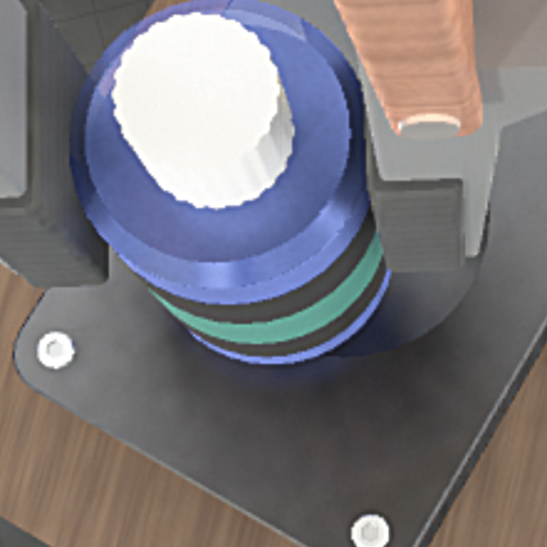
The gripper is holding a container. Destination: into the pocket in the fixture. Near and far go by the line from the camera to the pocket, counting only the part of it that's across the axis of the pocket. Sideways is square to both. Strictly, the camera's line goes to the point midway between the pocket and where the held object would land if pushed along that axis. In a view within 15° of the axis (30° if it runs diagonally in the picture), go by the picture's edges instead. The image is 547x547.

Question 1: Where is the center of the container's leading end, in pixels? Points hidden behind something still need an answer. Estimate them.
(276, 249)
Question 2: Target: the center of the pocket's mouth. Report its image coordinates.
(346, 216)
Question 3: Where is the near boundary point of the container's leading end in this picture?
(313, 342)
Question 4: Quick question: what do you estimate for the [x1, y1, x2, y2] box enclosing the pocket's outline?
[204, 80, 488, 355]
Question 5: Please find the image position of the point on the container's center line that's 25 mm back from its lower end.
(248, 194)
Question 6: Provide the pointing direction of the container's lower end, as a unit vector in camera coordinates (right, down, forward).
[-0.01, 0.18, 0.98]
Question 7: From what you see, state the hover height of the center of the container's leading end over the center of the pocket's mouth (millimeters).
0.1
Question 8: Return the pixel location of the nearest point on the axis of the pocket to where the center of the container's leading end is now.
(346, 216)
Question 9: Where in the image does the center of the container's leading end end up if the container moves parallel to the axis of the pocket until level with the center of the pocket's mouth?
(276, 249)
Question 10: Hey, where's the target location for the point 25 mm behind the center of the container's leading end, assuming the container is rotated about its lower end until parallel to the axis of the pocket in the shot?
(248, 194)
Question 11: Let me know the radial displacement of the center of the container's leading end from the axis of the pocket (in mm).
9.5
